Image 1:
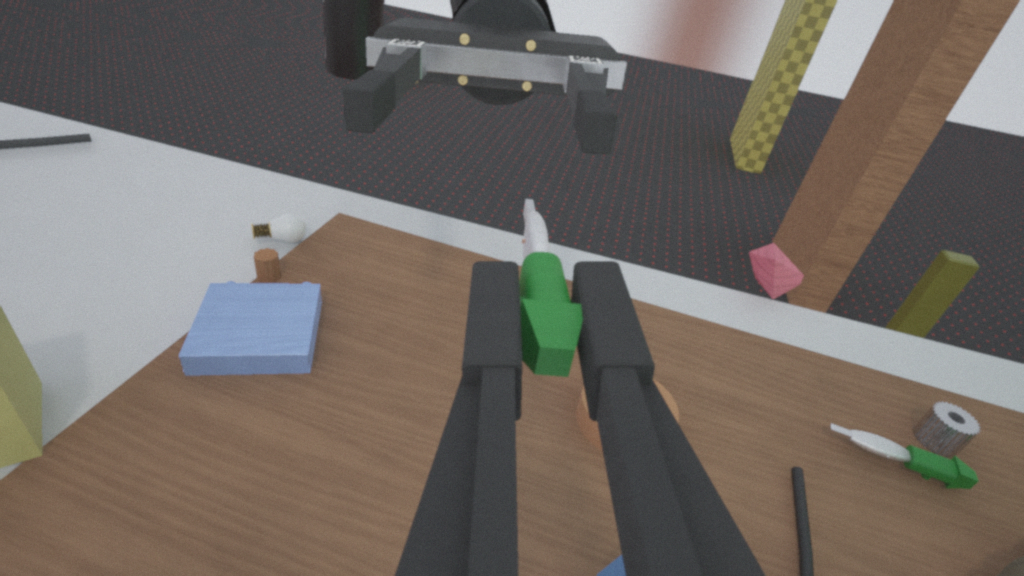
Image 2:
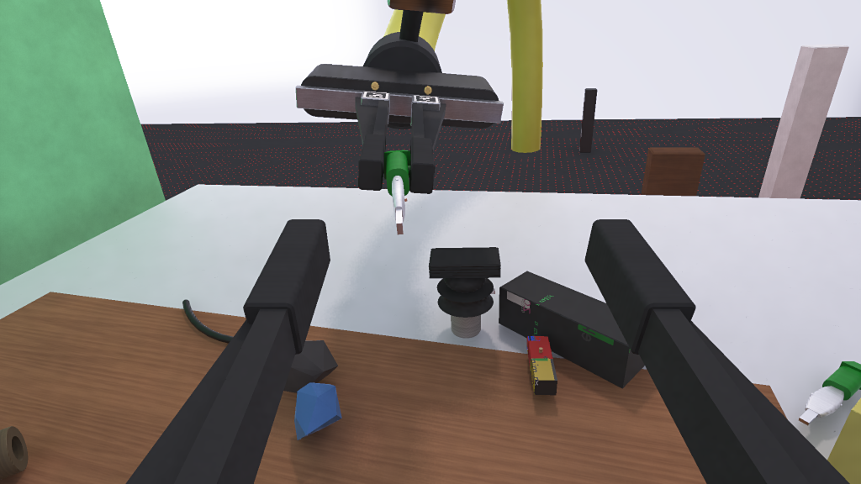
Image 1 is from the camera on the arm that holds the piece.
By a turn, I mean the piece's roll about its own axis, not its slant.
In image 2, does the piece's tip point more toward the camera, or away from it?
toward
